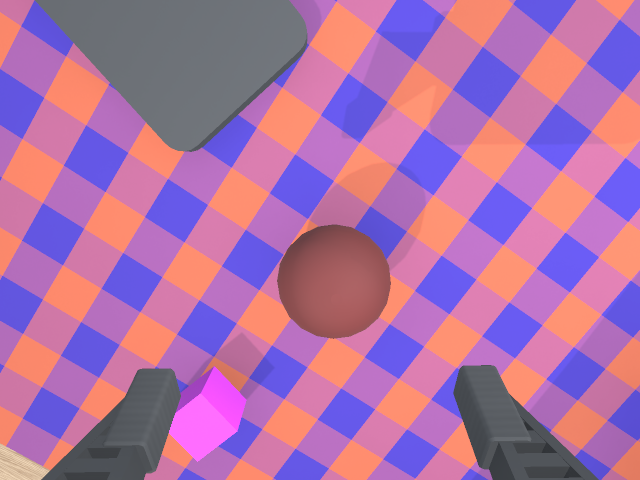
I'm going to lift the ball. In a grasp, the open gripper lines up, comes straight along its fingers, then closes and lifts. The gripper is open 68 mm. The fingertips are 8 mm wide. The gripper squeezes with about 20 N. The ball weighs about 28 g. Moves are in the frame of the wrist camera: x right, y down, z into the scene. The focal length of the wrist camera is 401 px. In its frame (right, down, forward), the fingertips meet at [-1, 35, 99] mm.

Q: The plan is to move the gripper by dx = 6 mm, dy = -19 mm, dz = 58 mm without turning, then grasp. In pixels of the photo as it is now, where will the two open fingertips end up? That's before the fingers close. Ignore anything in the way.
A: [247, 281] and [422, 279]

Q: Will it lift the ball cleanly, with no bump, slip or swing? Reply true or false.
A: true

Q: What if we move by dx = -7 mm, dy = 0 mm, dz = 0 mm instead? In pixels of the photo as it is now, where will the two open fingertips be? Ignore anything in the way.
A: [151, 382] and [428, 379]

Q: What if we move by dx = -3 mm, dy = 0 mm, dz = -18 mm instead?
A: [133, 414] and [472, 410]
